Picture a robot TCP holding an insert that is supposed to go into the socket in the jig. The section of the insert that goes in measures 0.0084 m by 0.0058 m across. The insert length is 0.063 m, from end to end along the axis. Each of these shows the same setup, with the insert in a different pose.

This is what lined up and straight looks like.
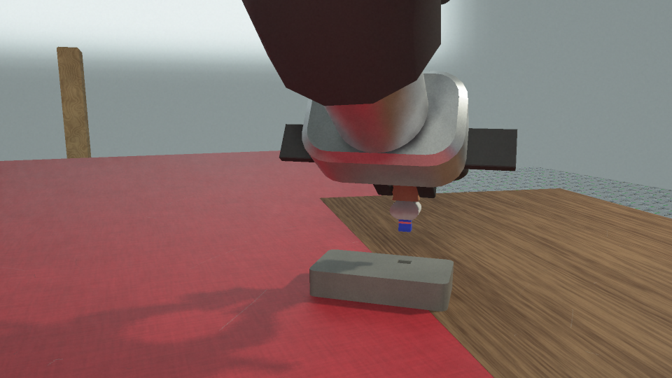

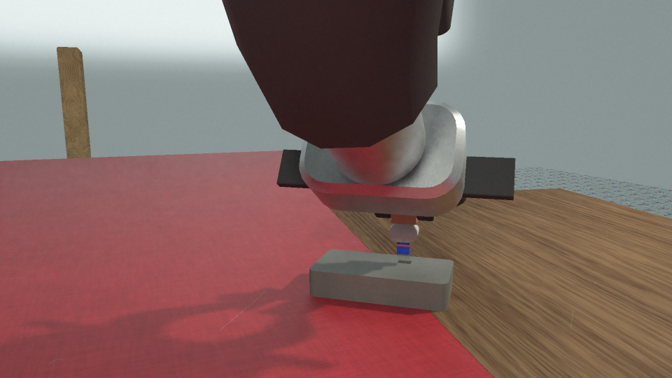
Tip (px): (403, 253)
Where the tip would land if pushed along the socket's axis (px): (402, 263)
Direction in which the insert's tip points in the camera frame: [-0.01, 0.98, 0.19]

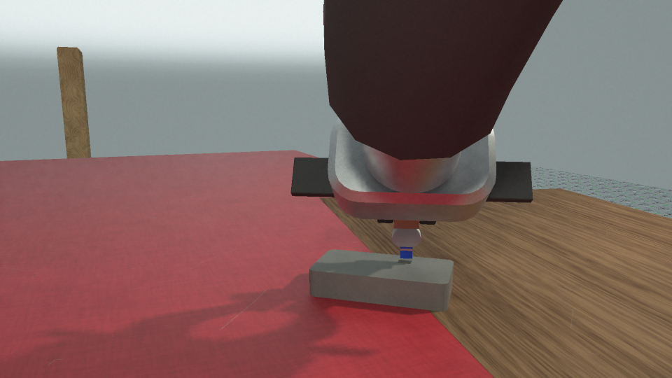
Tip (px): (406, 257)
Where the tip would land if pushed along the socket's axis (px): (405, 262)
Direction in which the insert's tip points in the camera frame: [0.01, 0.98, 0.21]

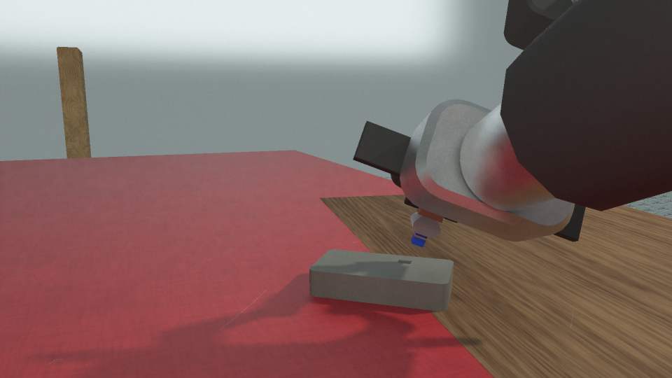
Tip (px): (416, 244)
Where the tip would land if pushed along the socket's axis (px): (416, 262)
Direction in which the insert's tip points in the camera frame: [-0.35, 0.89, 0.28]

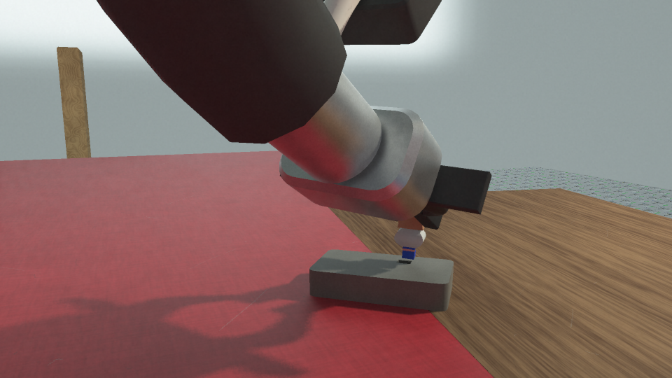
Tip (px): (408, 257)
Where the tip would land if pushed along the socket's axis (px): (408, 262)
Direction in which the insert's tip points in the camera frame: [-0.05, 0.98, 0.19]

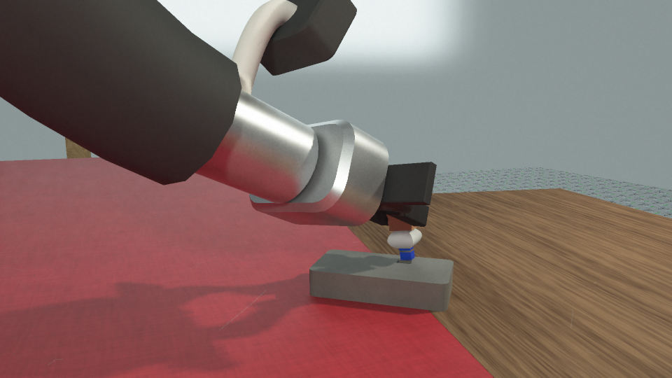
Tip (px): (407, 258)
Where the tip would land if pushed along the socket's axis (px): (407, 260)
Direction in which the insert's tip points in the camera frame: [0.17, 0.98, 0.14]

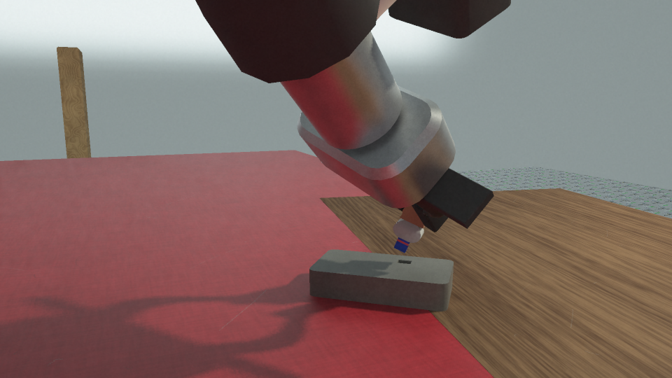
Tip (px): (400, 249)
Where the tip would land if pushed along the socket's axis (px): (399, 262)
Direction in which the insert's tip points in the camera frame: [-0.36, 0.90, 0.26]

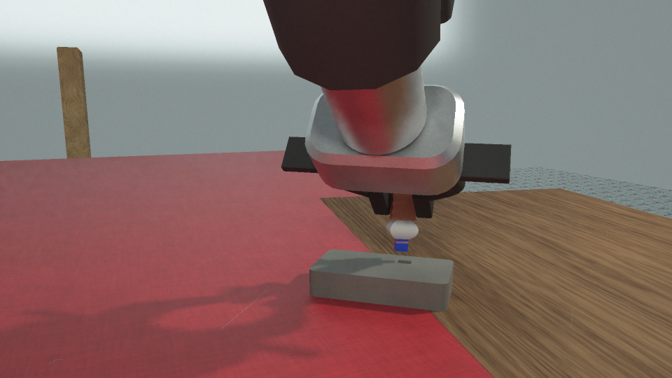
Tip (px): (400, 250)
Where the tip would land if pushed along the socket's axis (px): (400, 261)
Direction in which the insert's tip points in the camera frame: [-0.05, 1.00, 0.06]
